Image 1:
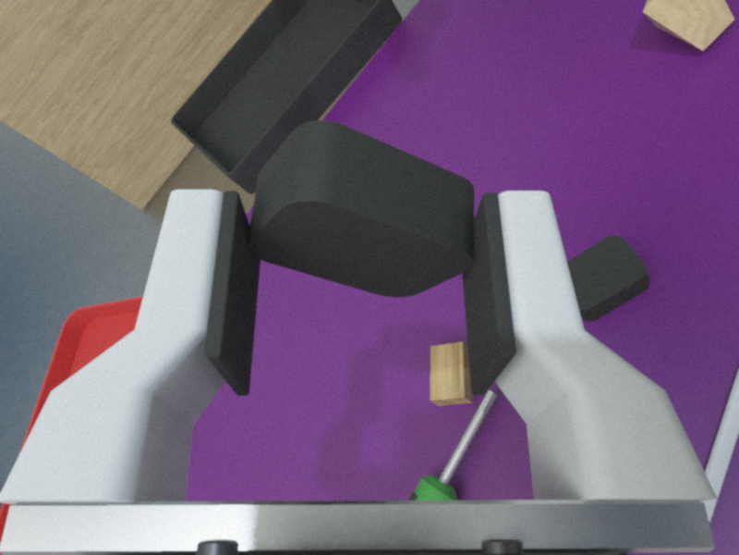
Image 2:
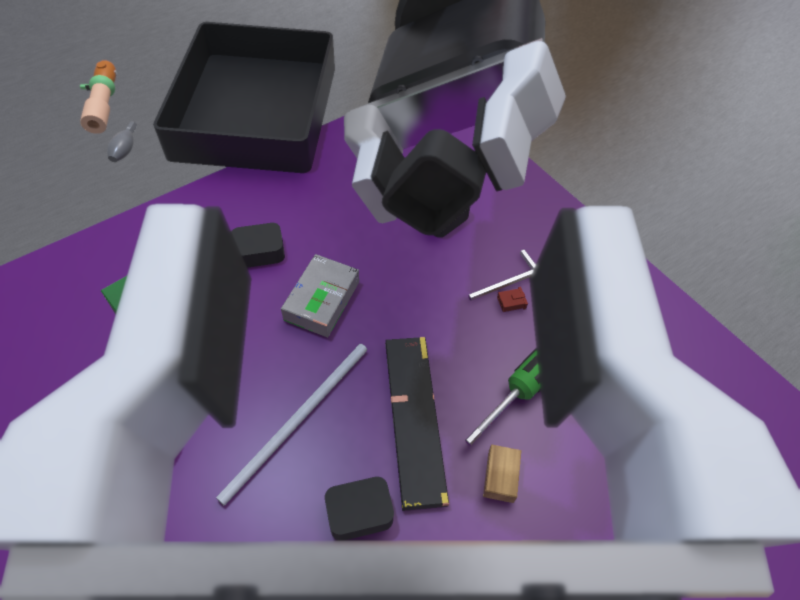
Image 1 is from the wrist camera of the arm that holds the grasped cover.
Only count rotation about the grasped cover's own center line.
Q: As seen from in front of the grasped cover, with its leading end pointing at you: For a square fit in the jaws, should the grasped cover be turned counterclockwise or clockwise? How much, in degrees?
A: 30° clockwise
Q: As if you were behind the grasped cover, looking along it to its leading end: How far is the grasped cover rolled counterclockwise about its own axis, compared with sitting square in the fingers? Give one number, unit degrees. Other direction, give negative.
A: -30
